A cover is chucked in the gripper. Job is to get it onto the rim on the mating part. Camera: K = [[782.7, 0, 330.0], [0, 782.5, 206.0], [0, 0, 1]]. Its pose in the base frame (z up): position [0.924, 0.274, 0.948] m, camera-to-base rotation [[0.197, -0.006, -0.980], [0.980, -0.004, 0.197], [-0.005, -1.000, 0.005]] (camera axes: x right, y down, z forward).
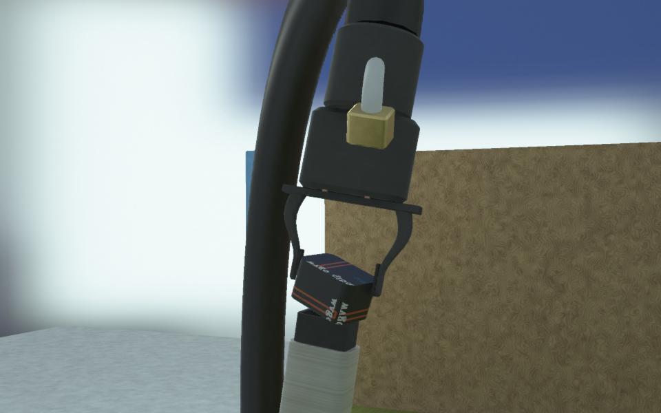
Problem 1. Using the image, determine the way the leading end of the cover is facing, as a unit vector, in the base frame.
[-0.31, -0.21, -0.93]

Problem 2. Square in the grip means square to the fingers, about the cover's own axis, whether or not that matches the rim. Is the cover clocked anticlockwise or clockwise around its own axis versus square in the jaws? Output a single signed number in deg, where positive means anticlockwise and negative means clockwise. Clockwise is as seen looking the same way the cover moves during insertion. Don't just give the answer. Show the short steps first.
Across its leading end, its midline runs from (303,291) to (354,322)
Square in the fingers, that would run from (297,294) to (360,319)
So it's rolled about 19° clockwise
Answer: -19

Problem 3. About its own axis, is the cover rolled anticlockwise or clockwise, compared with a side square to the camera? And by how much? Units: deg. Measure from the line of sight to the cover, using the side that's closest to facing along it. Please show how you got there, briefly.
Across its leading end, its midline runs from (303,291) to (354,322)
Square to the camera, that would run from (295,296) to (362,316)
So it's rolled about 34° clockwise
Answer: 34° clockwise

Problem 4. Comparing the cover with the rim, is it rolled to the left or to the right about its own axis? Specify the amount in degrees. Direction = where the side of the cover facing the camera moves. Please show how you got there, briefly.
Across its leading end, its midline runs from (303,291) to (354,322)
Matched to the rim, that would run from (297,293) to (360,319)
So it's rolled about 18° to the left
Answer: 18° left

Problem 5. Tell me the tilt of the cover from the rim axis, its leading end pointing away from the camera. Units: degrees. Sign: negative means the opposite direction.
12

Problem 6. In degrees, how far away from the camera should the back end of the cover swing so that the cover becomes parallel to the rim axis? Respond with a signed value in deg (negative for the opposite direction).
12

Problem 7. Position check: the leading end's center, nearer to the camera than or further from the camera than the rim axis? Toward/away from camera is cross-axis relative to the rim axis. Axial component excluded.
Nearer

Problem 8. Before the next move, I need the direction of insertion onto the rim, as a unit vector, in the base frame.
[-0.08, -0.13, -0.99]

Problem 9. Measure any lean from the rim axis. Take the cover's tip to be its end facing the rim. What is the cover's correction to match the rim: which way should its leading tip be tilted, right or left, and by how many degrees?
Right, 8 degrees

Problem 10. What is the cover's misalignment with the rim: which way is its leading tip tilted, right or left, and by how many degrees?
Left, 8 degrees
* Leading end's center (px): (328,306)
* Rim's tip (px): (328,315)
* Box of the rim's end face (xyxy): [295, 307, 361, 323]
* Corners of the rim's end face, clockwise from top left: (295,312), (310,307), (361,317), (348,323)
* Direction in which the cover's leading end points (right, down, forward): [-0.26, 0.93, 0.26]
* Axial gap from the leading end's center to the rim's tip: 18.3 mm
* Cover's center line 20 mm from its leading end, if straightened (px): (332,281)
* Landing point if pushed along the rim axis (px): (325,329)
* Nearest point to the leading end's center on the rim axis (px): (331,294)
